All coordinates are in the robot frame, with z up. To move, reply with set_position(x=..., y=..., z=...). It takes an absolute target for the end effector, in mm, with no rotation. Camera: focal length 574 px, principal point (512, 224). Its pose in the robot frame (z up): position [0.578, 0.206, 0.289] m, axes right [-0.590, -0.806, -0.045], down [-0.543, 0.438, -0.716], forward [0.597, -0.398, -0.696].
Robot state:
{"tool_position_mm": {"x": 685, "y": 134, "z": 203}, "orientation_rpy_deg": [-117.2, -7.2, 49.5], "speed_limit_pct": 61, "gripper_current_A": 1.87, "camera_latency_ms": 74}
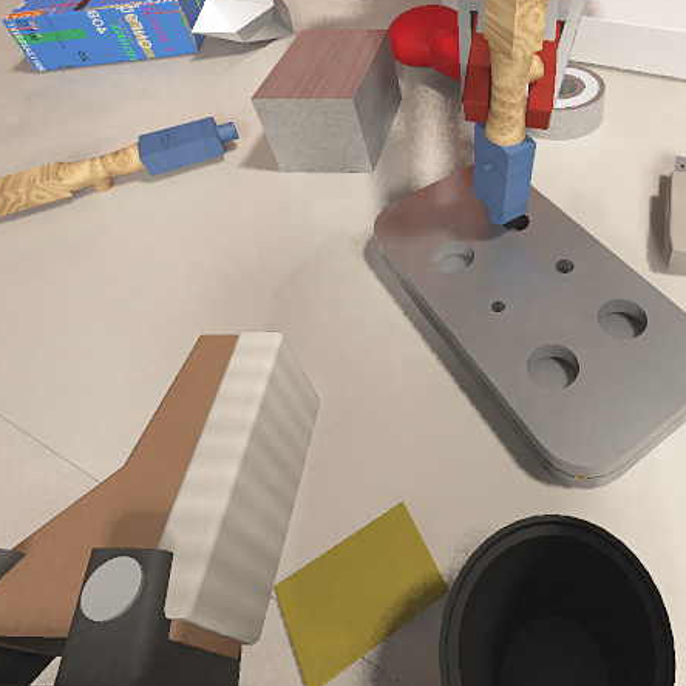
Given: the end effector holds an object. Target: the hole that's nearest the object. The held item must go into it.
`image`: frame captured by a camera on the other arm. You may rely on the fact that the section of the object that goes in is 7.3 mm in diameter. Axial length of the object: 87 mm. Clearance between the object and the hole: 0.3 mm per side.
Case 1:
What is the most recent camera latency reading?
74 ms

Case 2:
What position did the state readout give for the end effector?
{"x": 685, "y": 134, "z": 203}

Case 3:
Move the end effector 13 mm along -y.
set_position(x=685, y=121, z=203)
